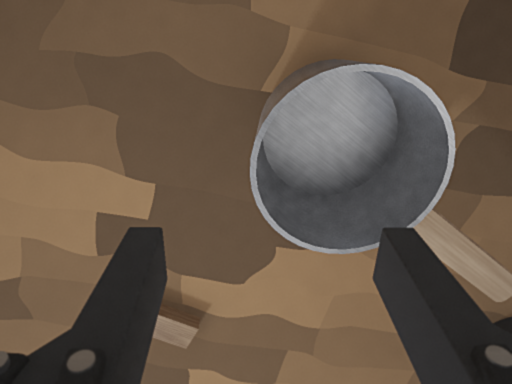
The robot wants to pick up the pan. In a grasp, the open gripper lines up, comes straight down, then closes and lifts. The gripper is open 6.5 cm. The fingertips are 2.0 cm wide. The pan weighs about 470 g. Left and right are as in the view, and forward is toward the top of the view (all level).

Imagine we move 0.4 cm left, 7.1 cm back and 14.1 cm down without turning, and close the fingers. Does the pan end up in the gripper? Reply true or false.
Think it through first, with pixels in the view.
Open fingertips: (204, 217) and (296, 218)
Their height above the table: 3.2 cm
Way in: a finger hits the pan at (302, 246).
Answer: false
